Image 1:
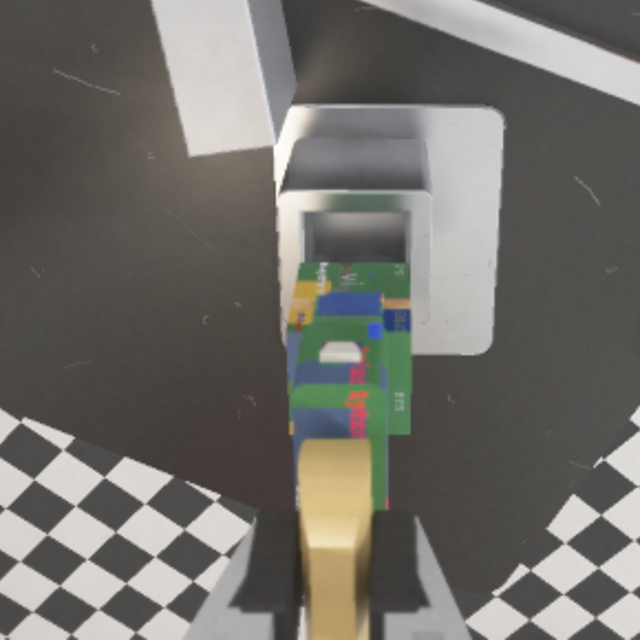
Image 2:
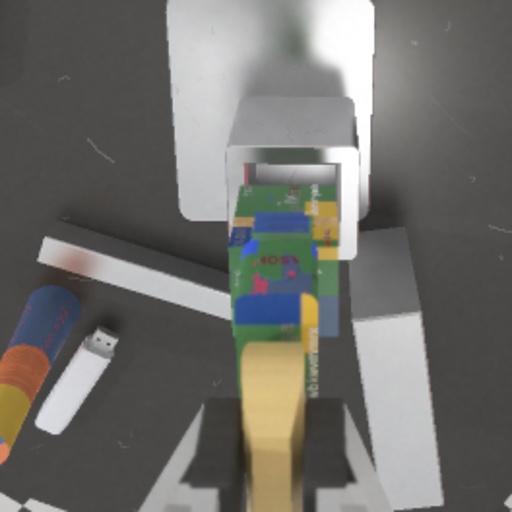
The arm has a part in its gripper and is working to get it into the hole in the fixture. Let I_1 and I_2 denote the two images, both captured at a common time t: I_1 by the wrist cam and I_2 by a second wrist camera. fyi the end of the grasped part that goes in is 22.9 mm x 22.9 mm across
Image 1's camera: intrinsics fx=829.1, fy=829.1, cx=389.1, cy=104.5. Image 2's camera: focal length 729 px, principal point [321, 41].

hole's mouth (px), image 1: [355, 260]
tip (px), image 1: [355, 306]
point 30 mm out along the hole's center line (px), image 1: [349, 339]
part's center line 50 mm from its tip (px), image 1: [341, 484]
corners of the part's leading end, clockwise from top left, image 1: [303, 262], [406, 262], [405, 349], [306, 349]
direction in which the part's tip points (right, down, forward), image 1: [0.00, -0.33, 0.94]
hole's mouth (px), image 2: [293, 205]
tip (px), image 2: [288, 224]
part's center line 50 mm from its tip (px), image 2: [278, 381]
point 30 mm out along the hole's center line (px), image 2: [288, 278]
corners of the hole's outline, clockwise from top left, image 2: [247, 166], [337, 166], [336, 243], [250, 242]
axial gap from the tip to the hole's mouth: 13.7 mm
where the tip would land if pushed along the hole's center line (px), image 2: [291, 194]
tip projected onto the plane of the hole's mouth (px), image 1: [357, 273]
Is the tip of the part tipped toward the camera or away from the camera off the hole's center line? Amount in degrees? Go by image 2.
0°
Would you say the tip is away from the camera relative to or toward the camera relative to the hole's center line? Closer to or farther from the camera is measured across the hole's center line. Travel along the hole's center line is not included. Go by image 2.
toward
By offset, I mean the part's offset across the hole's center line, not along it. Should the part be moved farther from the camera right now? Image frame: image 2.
Yes
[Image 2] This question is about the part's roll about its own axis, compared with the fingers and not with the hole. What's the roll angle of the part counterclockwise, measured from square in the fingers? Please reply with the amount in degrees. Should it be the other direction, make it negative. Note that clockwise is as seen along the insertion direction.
0
